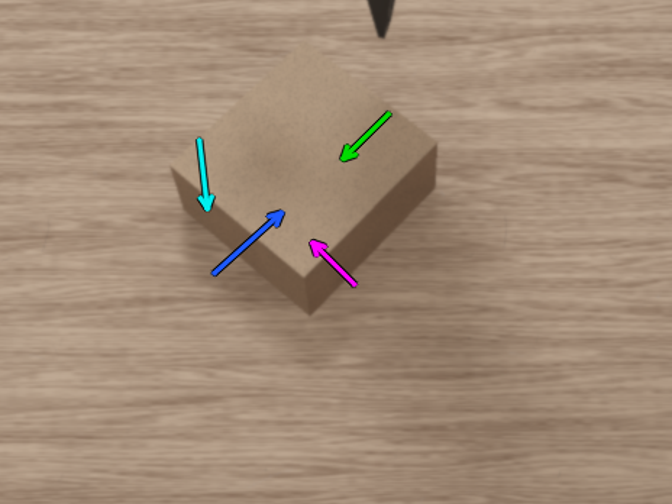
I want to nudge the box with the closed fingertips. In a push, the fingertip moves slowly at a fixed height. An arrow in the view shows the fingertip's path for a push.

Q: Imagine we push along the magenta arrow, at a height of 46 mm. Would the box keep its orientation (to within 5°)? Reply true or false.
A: false
